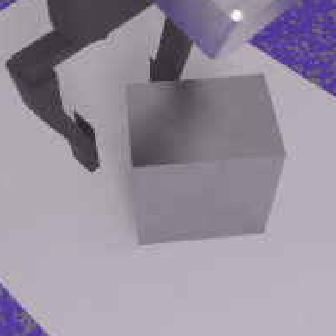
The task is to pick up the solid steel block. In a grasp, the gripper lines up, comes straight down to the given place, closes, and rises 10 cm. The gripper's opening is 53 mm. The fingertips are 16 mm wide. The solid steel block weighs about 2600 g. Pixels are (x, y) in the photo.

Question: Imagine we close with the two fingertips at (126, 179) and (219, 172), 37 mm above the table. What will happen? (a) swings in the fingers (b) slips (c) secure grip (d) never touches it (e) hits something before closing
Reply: e
